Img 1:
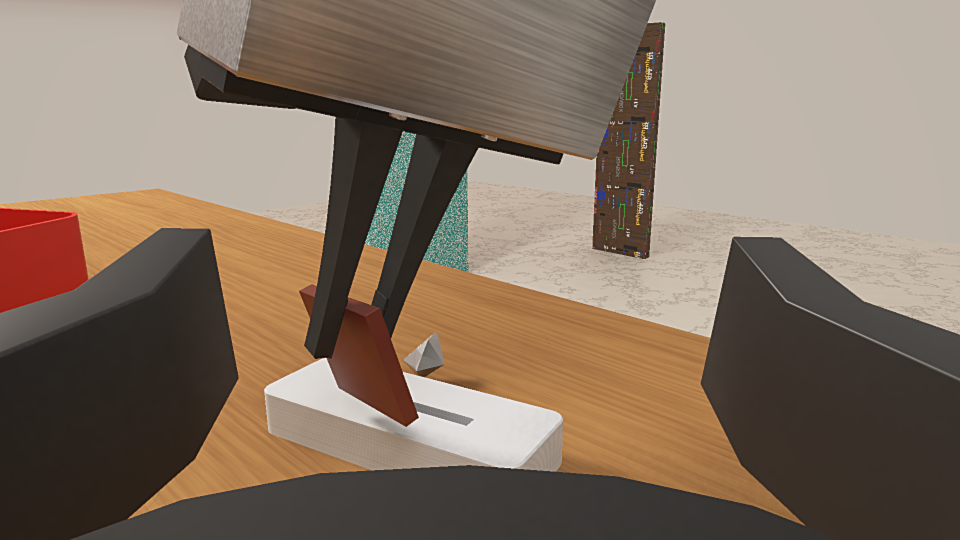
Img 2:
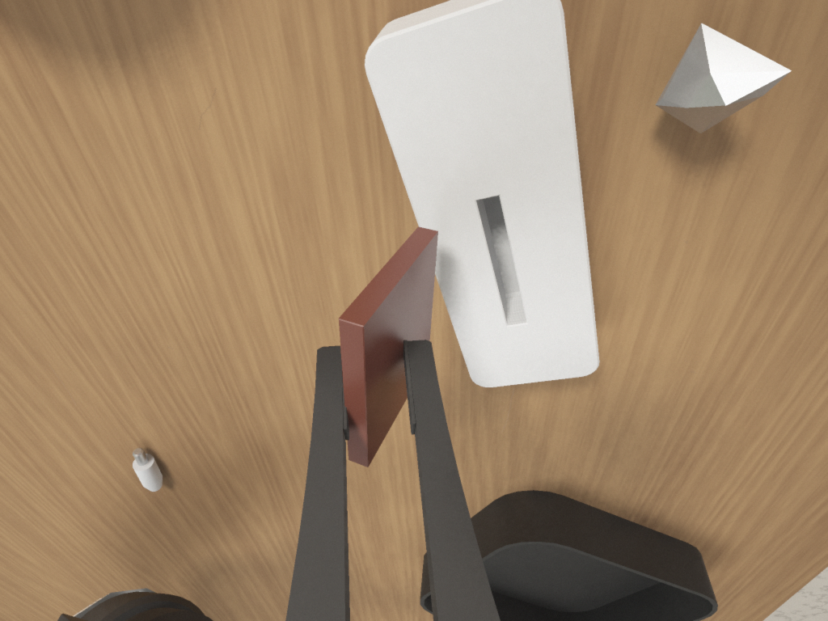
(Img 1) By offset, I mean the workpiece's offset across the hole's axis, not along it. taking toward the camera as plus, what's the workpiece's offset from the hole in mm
+16.7 mm
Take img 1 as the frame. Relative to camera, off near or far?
Near
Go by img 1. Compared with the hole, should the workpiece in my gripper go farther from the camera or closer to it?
It should go farther from the camera.
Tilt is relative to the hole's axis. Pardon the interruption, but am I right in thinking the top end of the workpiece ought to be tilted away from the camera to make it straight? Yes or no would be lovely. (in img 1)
Yes
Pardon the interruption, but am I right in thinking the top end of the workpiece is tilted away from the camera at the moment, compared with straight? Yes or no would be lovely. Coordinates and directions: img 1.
No
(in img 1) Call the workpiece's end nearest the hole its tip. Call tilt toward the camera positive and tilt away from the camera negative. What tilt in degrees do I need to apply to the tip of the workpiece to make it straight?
+6°
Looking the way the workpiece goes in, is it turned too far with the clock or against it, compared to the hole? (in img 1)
With it
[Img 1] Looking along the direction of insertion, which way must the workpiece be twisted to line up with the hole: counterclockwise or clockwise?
counterclockwise
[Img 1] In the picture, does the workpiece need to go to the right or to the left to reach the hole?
It needs to go to the right.
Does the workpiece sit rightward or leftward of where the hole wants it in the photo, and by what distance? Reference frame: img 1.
Leftward, 16.0 mm
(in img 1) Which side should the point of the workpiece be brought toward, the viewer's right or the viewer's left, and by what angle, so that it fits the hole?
The viewer's left, 15°
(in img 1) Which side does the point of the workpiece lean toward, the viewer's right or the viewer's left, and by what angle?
The viewer's right, 15°
